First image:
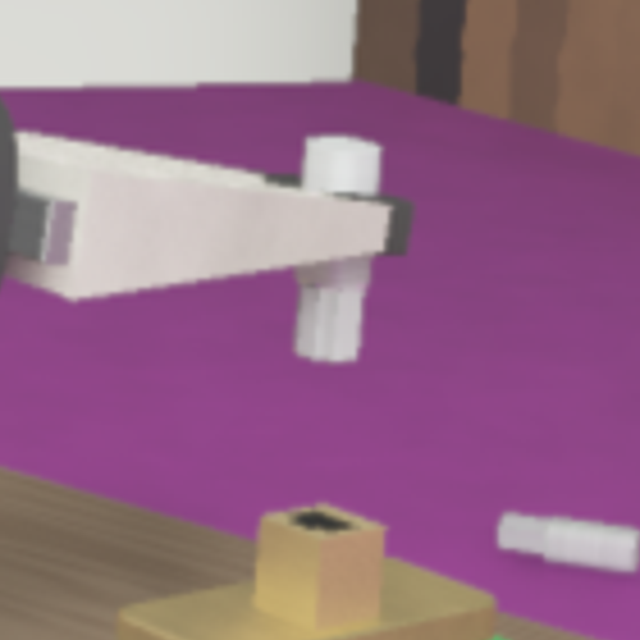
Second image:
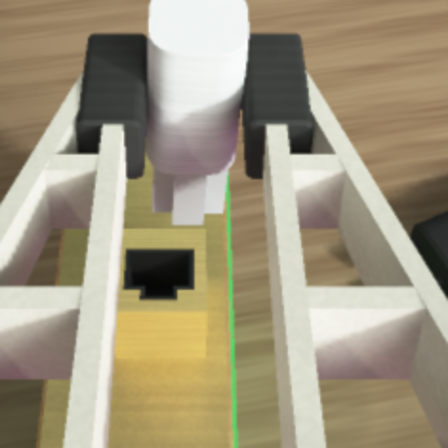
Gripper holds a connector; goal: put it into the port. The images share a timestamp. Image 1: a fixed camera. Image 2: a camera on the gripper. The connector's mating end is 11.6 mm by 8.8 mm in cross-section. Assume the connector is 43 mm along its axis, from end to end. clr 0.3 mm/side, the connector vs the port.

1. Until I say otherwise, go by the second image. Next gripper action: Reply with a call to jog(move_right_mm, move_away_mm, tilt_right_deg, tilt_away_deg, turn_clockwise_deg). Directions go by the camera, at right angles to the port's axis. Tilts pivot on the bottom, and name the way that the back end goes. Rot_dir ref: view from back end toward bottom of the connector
jog(-5.6, 8.8, -2, 1, 0)
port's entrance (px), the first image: (322, 521)
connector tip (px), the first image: (325, 353)
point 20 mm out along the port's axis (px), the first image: (329, 429)
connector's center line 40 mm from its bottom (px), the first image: (342, 160)
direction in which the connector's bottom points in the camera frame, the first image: [-0.08, 0.96, 0.28]
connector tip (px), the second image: (187, 196)
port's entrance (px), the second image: (159, 268)
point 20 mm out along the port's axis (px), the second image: (156, 213)
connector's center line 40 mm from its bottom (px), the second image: (197, 34)
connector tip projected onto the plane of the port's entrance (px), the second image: (188, 309)
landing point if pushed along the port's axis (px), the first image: (311, 534)
